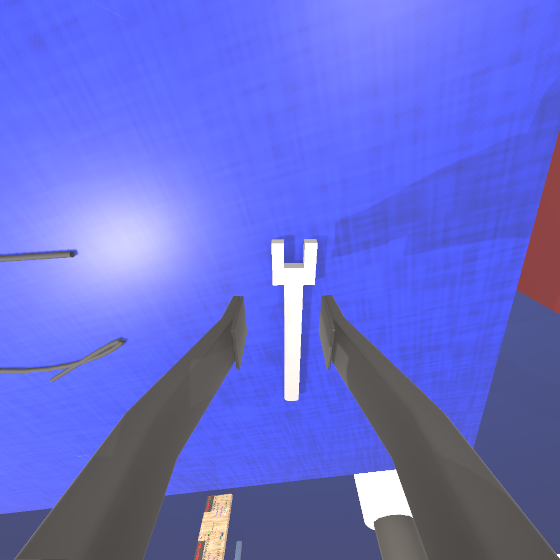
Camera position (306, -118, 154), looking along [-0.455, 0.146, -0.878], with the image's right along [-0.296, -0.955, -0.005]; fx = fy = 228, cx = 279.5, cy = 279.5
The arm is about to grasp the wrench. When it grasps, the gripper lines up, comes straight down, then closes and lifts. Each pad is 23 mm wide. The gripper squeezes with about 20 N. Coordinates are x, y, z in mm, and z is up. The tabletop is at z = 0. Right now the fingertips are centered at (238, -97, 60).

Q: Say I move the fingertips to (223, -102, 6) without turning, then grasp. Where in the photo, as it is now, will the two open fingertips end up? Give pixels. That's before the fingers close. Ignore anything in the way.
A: (268, 283) and (318, 282)

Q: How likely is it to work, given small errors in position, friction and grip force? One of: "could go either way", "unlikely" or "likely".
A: likely

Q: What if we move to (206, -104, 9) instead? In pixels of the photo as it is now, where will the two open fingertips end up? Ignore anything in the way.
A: (278, 303) and (327, 303)

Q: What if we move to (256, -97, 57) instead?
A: (232, 281) and (310, 280)

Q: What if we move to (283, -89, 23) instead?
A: (212, 216) and (278, 216)

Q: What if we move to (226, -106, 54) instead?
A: (269, 320) and (338, 320)
